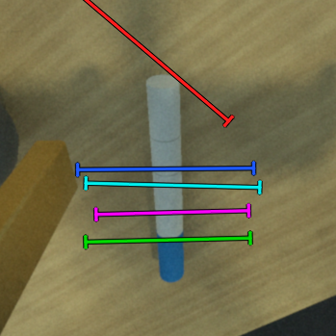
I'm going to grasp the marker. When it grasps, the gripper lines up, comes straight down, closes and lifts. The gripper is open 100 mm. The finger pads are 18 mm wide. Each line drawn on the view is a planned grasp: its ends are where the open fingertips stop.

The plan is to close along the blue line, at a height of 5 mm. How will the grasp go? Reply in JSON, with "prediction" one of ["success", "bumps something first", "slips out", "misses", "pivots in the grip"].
{"prediction": "success"}
